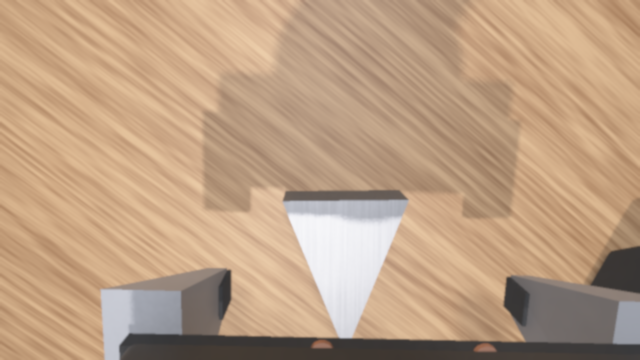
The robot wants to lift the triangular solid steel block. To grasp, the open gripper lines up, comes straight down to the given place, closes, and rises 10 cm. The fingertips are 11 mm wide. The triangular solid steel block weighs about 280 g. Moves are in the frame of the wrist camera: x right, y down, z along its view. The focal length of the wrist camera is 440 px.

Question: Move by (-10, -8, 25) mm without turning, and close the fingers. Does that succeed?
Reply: No
